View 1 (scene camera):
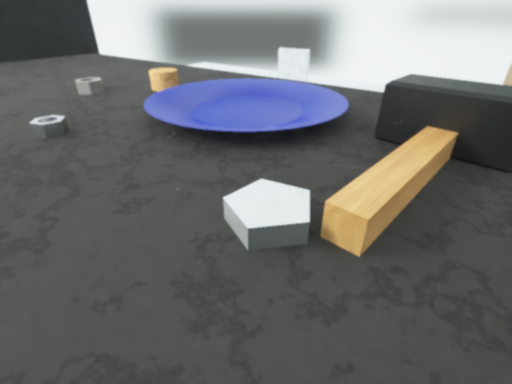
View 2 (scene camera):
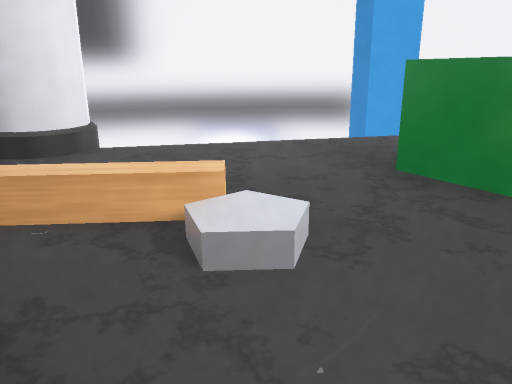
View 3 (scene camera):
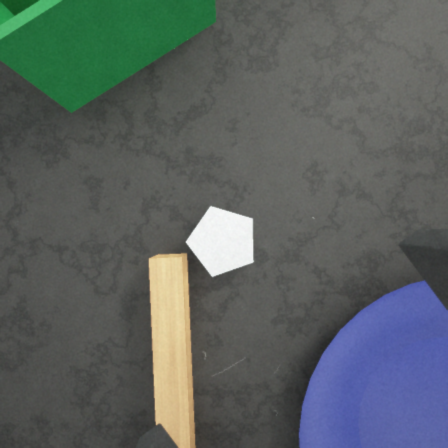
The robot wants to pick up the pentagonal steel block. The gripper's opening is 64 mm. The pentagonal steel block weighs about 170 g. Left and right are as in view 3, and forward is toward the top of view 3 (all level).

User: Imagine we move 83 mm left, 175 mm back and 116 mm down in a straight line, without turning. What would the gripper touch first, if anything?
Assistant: The mallet
